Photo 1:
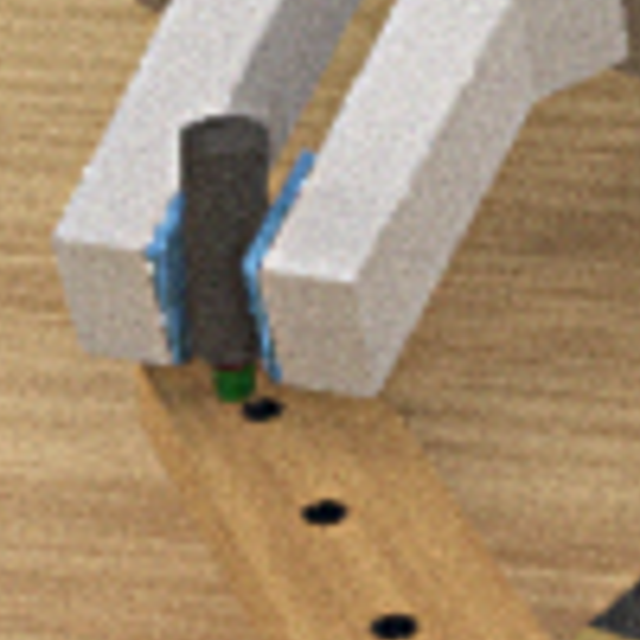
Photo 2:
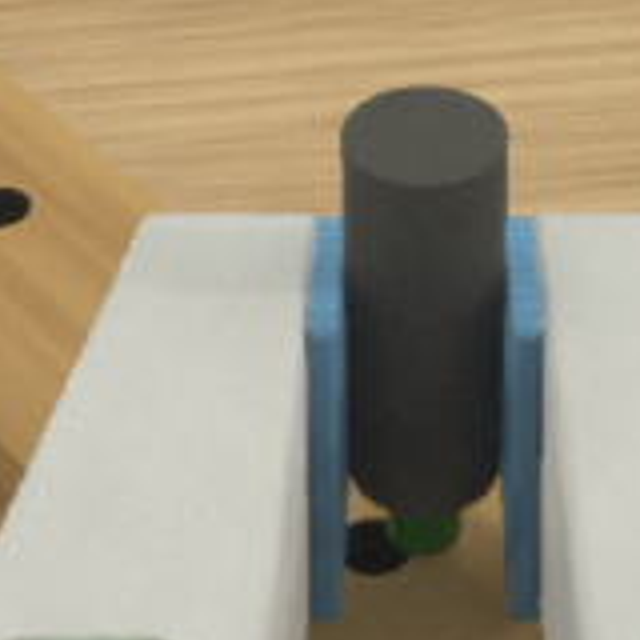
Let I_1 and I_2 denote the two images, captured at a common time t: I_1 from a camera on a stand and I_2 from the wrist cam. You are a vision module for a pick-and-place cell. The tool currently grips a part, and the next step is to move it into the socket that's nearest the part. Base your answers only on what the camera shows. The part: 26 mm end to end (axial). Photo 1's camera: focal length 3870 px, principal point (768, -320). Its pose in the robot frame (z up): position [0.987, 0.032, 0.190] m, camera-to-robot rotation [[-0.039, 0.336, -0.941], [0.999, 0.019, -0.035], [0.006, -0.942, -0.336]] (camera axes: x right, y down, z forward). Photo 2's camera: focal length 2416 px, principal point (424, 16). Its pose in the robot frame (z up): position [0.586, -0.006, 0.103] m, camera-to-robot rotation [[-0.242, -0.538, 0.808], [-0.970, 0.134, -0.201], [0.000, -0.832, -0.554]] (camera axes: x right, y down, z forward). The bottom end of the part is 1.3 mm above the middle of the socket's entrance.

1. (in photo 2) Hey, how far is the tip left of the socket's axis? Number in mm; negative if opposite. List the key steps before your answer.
Tip at (424, 531), socket at (374, 546)
Gap along the axis ≈ 1.3 mm
Pushed straight in, it lands at (424, 548)
Its miss has a component of 50.5 px right
Scale that way ≈ 18.56 px/mm
Offset = 50.5 / 18.56 = 2.7 mm
Answer: -2.7
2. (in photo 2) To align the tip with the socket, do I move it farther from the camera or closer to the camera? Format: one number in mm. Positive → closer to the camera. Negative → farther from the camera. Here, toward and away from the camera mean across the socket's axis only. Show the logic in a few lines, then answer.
Photo 2: tip at (424, 531), socket at (374, 546)
Photo 1: tip at (234, 392), socket at (261, 409)
Let g be the gap along the axis, d the offset away from photo 2's camera, and s the offset to the right in photo 2
s ≈ 2.7 mm
In photo 2 it looks 0.7 mm out along the axis: 0.69 g + 0.72 d - 0.01 s = 0.7
In photo 1 it looks 1.8 mm out along the axis: 0.86 g - 0.46 d + 0.2 s = 1.8
Solving: g = 1.3 mm, d = -0.3 mm
Answer: -0.3
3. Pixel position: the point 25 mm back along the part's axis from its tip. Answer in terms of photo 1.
(223, 147)
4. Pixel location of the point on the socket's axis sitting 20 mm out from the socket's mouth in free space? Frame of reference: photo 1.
(253, 215)
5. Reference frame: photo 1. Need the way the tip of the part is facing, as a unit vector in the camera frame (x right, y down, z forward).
[-0.01, 0.94, 0.34]
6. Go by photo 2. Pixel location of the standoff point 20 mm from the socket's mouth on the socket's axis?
(369, 258)
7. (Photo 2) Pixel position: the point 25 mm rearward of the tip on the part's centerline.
(424, 158)
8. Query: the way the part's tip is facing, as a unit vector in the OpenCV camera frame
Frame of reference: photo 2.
[0.00, 0.83, 0.55]
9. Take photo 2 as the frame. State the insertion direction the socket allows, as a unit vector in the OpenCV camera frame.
[0.00, 0.83, 0.55]
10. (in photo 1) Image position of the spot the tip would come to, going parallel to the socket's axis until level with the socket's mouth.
(235, 404)
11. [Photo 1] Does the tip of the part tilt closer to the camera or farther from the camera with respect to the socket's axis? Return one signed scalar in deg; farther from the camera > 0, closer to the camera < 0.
0
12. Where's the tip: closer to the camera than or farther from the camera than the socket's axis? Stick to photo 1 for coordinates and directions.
Farther
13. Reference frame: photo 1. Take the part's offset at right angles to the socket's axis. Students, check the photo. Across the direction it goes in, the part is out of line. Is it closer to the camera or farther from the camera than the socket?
Farther
